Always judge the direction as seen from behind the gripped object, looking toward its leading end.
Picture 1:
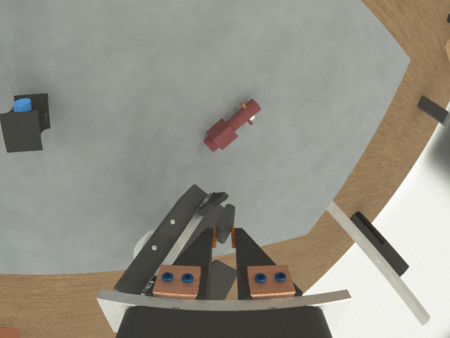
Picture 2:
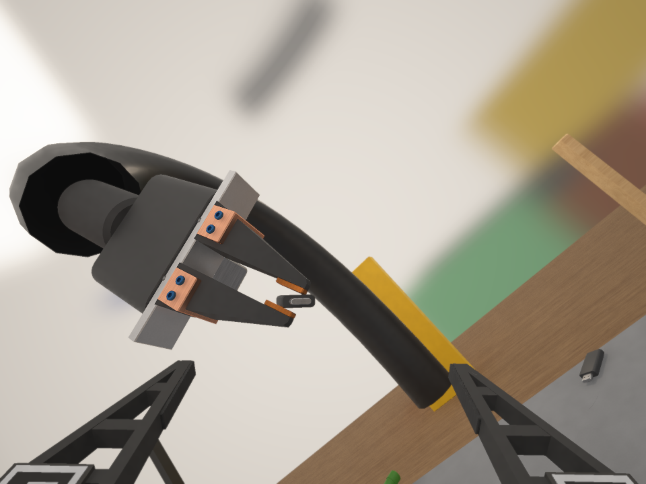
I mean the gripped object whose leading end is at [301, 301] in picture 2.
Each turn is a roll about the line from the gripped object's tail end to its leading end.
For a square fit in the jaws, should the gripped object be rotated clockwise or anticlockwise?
Anticlockwise
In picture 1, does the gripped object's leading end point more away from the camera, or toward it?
Away
